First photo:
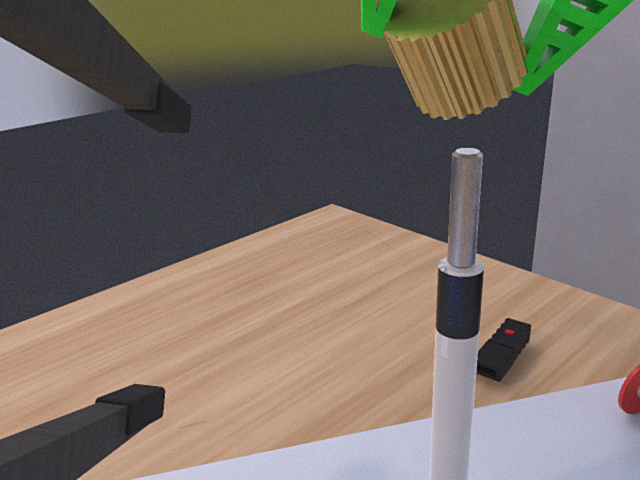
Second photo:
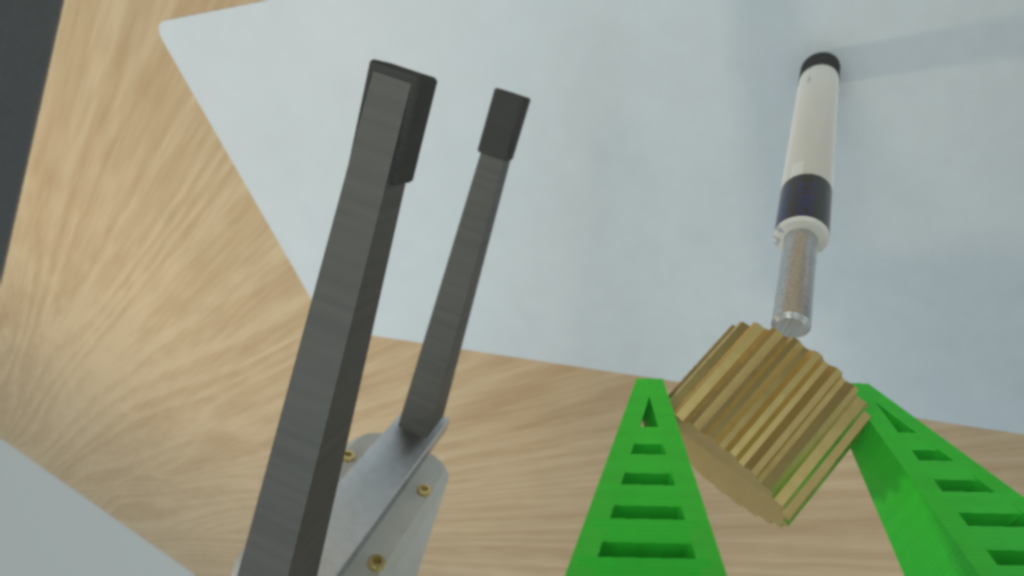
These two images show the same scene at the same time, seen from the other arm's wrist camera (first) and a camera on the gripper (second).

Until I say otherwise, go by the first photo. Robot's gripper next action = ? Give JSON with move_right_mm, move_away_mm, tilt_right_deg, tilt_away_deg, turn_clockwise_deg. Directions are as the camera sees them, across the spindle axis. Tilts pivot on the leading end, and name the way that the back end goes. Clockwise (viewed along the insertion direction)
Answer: {"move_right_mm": 0.4, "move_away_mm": -3.3, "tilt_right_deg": 19, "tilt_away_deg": 26, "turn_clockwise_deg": 0}
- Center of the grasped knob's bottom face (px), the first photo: (469, 80)
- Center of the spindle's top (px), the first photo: (467, 151)
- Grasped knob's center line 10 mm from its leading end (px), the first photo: (455, 41)
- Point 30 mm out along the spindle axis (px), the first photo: (476, 2)
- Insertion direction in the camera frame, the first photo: [0.05, 0.91, 0.42]
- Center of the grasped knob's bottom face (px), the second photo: (792, 376)
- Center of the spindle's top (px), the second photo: (790, 328)
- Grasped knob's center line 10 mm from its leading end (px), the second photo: (753, 422)
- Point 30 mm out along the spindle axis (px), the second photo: (774, 468)
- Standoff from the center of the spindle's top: 14.5 mm
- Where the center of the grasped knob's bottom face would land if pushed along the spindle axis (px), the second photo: (798, 315)
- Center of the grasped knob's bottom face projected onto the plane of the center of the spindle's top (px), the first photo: (466, 146)
